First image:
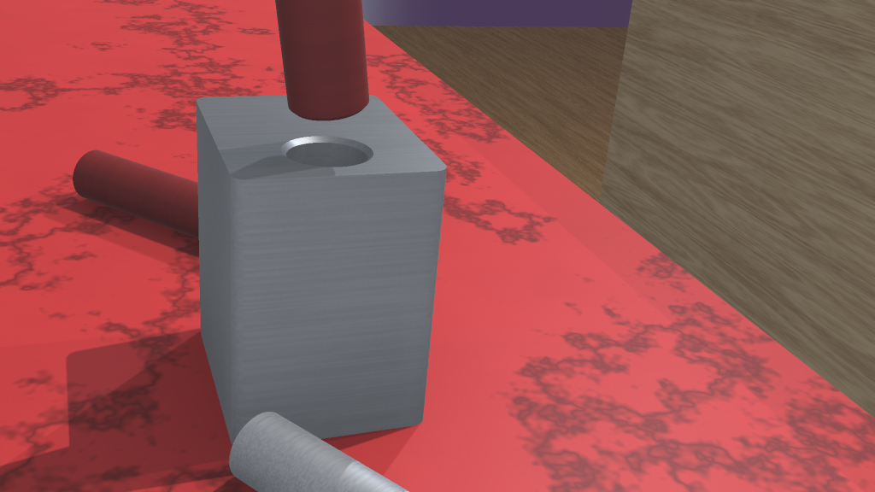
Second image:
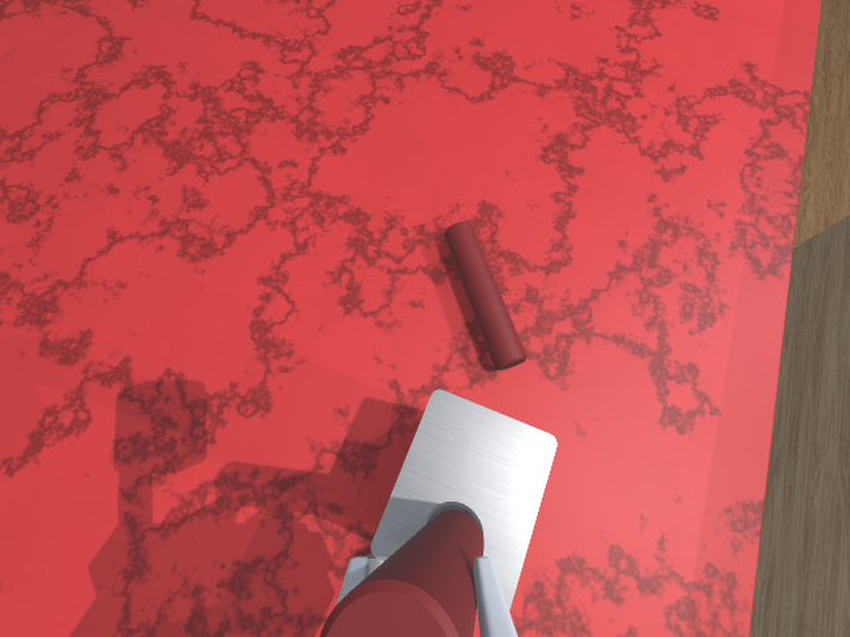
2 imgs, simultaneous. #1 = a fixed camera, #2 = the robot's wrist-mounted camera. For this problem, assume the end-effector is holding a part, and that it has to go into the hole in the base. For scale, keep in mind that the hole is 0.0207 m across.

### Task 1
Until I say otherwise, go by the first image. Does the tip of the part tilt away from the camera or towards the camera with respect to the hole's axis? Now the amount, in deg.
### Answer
6 deg away
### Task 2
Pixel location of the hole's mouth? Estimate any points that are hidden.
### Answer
(327, 150)
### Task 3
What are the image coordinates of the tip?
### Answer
(329, 106)
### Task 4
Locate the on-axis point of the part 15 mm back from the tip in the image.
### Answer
(323, 48)
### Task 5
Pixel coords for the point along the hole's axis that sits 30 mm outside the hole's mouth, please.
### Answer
(332, 33)
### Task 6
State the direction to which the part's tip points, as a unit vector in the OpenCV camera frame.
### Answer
[0.03, 0.85, 0.52]
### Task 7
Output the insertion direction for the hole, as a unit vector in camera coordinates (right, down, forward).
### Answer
[-0.08, 0.91, 0.41]
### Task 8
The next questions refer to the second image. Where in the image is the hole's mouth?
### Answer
(452, 535)
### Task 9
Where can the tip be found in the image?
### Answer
(454, 541)
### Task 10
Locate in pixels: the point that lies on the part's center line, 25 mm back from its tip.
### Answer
(446, 556)
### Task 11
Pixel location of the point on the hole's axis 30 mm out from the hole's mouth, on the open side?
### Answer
(459, 551)
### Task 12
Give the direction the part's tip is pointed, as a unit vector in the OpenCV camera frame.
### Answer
[0.16, 0.33, 0.93]
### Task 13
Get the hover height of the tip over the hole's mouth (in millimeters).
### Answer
11.7
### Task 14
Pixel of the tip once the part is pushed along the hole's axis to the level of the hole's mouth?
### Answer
(452, 535)
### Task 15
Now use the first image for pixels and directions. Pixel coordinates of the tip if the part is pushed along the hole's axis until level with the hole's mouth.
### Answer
(327, 150)
